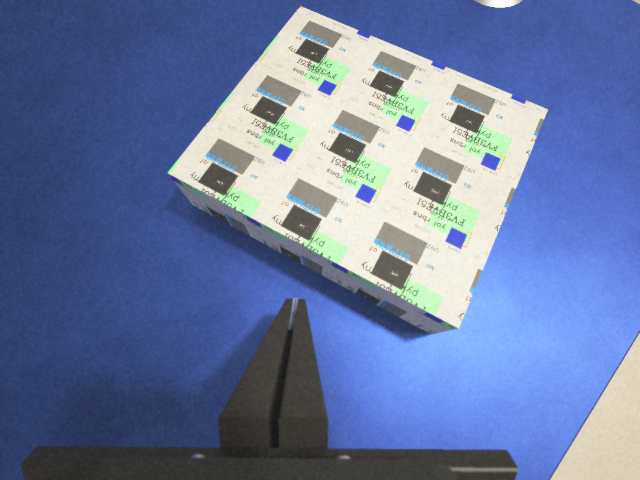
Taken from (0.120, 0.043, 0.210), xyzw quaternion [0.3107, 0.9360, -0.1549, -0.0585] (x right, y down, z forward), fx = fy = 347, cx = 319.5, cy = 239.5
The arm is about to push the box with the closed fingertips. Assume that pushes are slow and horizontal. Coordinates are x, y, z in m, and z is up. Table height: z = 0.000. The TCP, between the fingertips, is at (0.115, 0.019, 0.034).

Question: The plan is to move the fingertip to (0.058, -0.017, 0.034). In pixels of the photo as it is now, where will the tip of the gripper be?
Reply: (339, 198)

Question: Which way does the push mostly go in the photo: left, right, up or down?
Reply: up

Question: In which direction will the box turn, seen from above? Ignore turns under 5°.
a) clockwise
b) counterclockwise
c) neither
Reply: c
